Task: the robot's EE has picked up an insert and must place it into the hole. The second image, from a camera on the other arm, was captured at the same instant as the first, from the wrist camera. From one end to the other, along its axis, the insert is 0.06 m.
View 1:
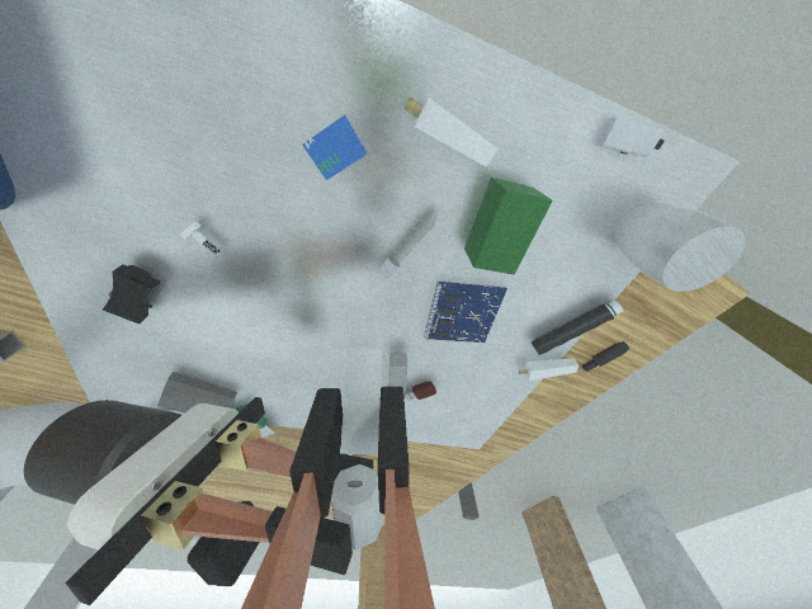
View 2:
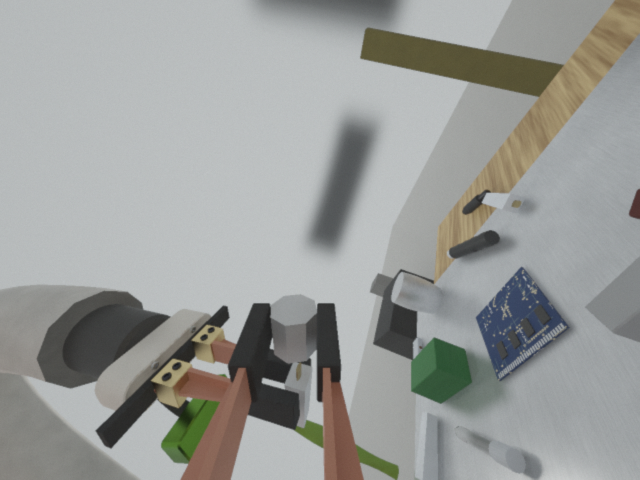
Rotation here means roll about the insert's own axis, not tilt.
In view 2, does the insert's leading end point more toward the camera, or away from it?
Toward
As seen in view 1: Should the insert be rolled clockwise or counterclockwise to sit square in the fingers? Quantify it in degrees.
0°
